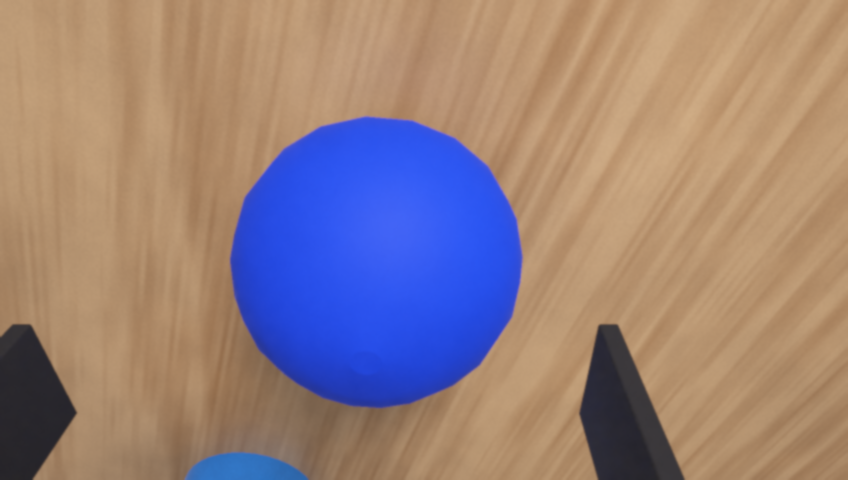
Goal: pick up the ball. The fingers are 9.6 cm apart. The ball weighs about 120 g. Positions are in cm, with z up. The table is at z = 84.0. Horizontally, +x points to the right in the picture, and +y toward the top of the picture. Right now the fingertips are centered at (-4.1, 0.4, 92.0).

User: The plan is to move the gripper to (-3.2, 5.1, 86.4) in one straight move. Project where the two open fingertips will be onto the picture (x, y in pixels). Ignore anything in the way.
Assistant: (164, 32) and (599, 30)

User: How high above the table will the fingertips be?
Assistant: 2.4 cm

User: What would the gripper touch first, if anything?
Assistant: Nothing

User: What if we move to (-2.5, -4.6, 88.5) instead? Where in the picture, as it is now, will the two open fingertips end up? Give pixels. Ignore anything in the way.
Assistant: (245, 403) and (583, 403)

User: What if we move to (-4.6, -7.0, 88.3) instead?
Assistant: (194, 452) and (502, 453)

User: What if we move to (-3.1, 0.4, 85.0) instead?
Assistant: (228, 190) and (561, 189)

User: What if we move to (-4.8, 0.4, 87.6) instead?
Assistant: (129, 238) and (514, 237)

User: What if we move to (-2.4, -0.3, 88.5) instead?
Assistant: (219, 285) and (616, 285)

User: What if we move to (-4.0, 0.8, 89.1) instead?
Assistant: (131, 260) and (562, 260)

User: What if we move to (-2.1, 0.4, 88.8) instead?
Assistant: (220, 268) and (639, 268)
